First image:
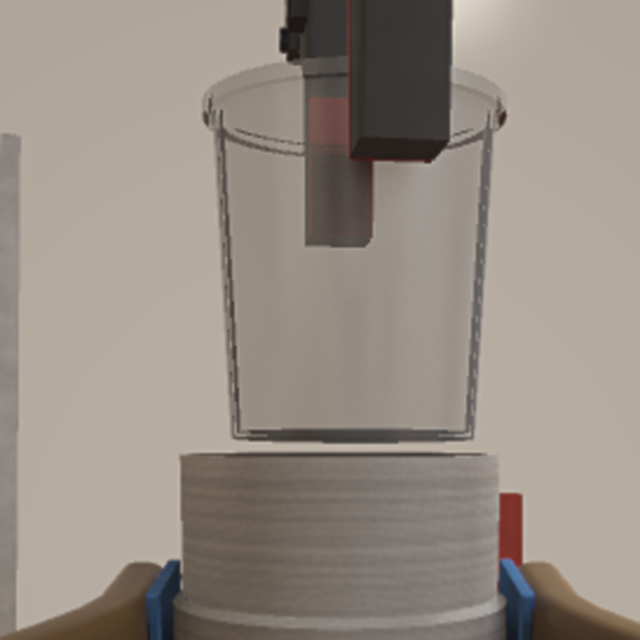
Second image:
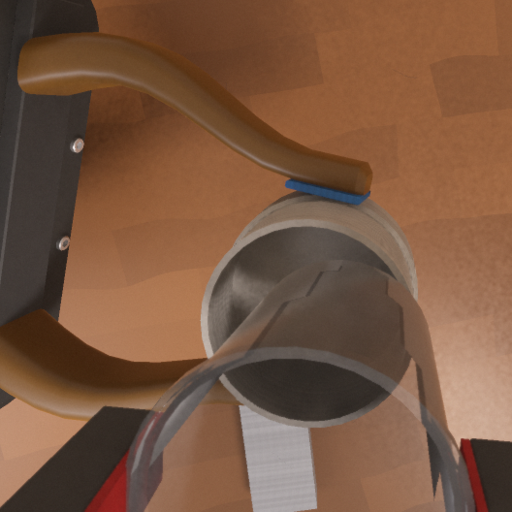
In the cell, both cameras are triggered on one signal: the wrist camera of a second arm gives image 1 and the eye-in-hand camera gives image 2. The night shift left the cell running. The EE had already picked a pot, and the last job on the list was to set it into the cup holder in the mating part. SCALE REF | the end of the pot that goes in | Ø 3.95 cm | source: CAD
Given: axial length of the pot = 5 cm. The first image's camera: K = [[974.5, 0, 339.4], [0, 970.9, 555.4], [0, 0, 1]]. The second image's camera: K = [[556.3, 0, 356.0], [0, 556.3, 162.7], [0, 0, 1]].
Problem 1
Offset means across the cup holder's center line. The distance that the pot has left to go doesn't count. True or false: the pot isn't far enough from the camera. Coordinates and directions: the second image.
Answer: False
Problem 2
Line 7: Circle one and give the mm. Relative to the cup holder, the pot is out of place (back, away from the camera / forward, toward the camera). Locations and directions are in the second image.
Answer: Back, away from the camera, 1.7 mm
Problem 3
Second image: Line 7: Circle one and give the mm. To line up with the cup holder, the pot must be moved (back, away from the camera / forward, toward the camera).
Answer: Forward, toward the camera, 1.7 mm
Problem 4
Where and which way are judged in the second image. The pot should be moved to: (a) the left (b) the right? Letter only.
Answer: a
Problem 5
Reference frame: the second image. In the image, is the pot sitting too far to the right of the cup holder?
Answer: Yes
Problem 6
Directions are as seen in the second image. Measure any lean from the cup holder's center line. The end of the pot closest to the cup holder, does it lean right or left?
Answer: It leans right.
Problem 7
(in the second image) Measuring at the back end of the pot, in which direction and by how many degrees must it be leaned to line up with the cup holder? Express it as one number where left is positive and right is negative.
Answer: -2°
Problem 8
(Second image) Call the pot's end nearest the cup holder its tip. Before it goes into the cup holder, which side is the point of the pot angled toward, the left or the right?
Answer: It's angled toward the right.
